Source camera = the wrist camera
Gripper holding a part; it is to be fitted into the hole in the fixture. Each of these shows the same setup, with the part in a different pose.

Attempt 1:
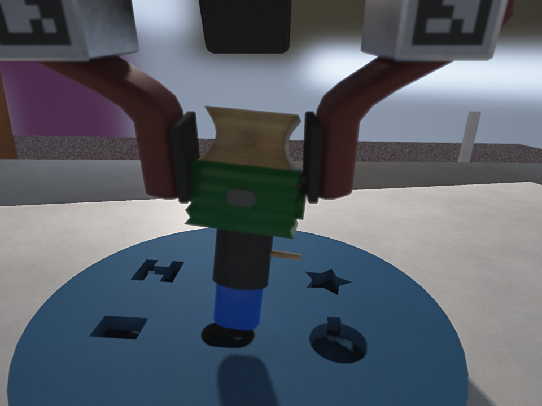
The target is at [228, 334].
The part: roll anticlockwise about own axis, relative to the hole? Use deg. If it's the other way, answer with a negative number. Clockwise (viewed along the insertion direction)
-6
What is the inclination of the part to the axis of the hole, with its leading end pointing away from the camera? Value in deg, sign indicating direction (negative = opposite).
-10
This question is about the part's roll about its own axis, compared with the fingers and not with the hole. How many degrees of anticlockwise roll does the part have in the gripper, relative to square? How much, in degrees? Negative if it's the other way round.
-8
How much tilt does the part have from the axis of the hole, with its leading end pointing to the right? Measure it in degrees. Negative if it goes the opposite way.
-5
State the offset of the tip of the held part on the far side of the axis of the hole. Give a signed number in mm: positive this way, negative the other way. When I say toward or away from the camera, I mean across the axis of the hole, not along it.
-1.8
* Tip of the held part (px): [236, 321]
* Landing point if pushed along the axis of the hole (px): [236, 338]

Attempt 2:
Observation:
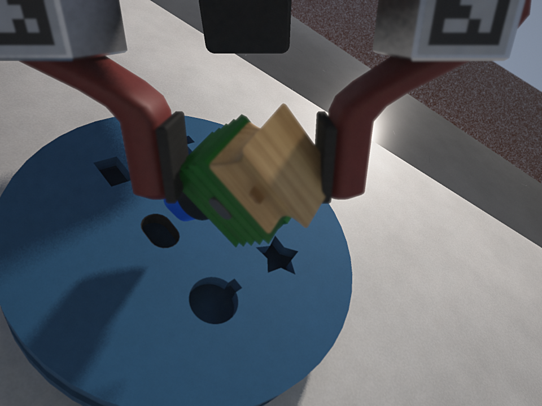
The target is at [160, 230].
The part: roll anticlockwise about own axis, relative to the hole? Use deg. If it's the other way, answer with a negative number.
23
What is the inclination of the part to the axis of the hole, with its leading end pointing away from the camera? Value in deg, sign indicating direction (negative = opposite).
25
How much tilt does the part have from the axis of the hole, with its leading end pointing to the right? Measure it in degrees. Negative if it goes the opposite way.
-21
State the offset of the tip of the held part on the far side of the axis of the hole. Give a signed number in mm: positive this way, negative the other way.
2.7
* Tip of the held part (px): [179, 204]
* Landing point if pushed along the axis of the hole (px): [172, 226]

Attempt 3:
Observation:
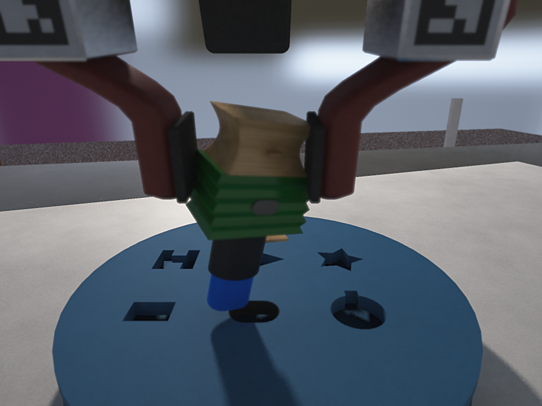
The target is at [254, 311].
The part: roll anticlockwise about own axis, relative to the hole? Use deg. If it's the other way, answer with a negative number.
28
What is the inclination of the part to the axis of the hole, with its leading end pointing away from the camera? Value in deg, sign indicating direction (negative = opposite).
4
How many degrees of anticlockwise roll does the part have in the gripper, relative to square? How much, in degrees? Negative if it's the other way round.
28
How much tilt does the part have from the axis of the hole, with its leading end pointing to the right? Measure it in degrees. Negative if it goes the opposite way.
-11
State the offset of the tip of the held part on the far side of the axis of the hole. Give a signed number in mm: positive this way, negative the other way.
1.1
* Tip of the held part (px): [227, 301]
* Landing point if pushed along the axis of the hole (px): [228, 310]

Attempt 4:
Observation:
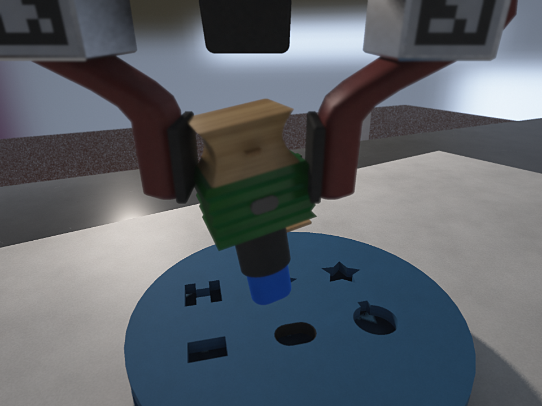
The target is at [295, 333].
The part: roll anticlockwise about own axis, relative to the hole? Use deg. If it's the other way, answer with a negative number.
9
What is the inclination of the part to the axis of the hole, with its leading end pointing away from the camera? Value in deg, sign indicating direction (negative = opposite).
6
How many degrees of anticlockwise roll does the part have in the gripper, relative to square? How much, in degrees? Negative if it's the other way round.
22
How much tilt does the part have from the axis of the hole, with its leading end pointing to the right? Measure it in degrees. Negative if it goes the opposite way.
7
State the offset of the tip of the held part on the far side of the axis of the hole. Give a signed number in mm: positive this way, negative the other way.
-9.0
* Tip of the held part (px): [271, 293]
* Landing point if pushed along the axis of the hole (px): [272, 353]

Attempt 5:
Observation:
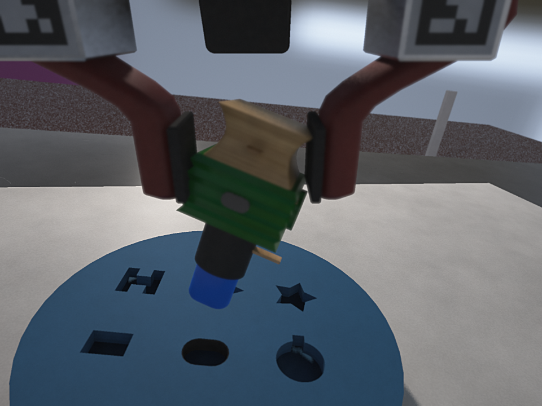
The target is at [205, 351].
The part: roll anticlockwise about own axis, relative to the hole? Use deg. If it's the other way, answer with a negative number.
-13
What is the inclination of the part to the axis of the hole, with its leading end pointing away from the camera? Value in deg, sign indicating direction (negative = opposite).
-1
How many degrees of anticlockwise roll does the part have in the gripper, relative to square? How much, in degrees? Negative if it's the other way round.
-12
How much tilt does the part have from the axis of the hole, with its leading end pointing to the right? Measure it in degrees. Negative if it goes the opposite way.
-12
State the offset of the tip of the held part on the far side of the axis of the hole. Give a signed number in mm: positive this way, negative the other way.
-0.1
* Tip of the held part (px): [208, 296]
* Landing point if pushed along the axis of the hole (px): [205, 352]

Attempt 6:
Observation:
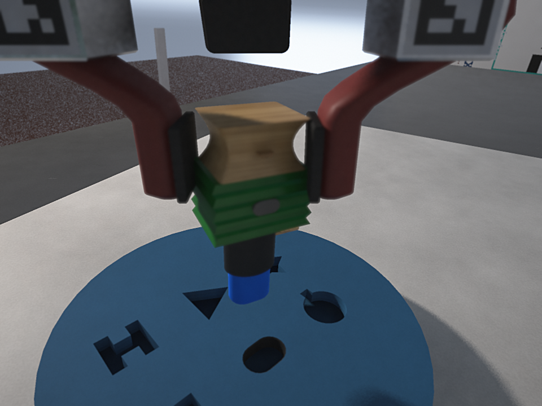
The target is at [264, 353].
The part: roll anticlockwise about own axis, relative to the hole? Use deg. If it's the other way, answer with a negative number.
-17
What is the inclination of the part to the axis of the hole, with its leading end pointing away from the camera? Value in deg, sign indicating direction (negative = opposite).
0
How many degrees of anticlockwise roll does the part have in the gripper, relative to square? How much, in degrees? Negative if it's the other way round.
27
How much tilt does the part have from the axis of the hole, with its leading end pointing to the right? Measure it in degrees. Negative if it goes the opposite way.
1
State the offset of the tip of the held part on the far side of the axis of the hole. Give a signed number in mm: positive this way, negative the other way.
5.8
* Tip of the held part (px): [249, 293]
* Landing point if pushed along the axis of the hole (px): [247, 337]

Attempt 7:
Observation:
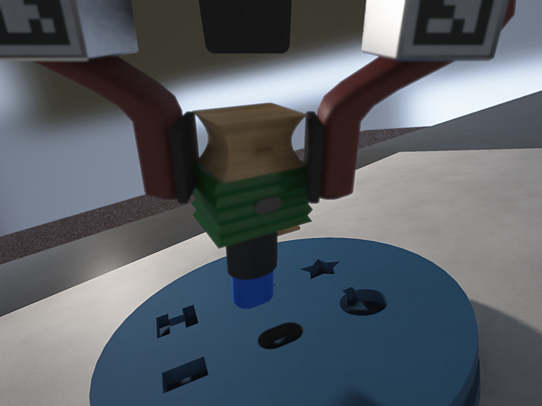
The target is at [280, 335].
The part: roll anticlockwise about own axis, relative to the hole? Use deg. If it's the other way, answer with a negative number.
9
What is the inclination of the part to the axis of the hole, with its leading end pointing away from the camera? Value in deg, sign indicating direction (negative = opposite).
12
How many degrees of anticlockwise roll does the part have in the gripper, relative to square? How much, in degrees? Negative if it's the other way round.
29
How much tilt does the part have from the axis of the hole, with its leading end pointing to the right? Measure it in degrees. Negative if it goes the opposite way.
-10
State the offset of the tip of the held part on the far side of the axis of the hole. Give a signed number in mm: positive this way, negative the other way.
-1.4
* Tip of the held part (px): [253, 297]
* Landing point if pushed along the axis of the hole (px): [264, 342]

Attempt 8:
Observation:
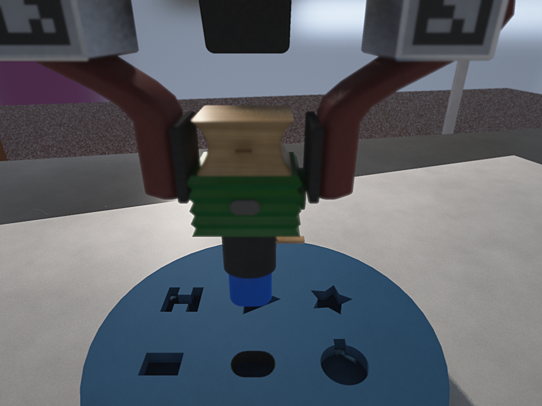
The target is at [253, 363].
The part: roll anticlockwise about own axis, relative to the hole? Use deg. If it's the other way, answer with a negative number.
0
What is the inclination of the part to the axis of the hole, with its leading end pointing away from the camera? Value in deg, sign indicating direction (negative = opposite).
0
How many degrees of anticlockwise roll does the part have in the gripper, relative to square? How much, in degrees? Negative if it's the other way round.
0
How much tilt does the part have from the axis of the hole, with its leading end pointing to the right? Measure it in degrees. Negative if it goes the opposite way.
0
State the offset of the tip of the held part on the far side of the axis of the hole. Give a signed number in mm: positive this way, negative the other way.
0.0
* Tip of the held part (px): [250, 297]
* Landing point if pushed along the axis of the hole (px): [253, 363]
